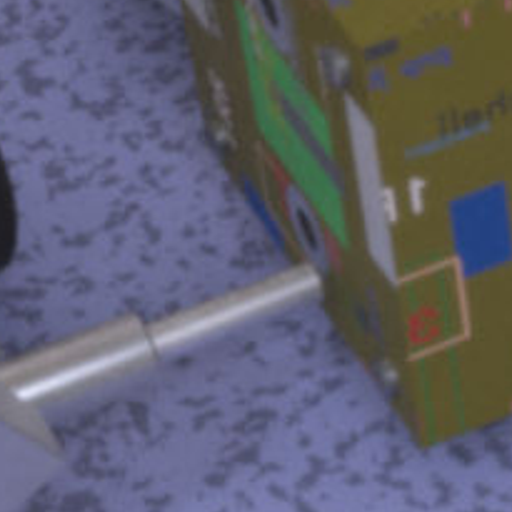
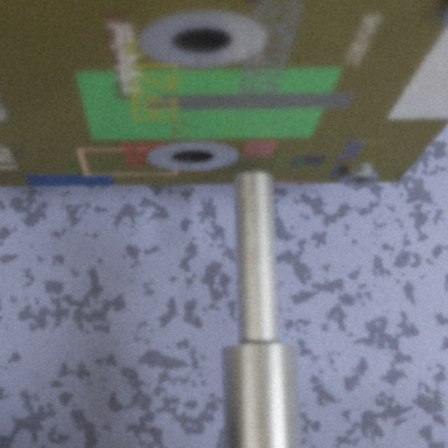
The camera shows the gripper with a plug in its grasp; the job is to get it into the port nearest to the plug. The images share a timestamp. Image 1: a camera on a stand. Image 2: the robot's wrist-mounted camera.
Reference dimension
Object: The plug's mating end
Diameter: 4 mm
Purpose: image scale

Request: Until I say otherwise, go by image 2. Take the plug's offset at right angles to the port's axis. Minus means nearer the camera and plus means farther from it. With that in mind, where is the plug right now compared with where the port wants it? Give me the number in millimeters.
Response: +1.3 mm
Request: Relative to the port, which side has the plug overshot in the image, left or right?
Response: Right
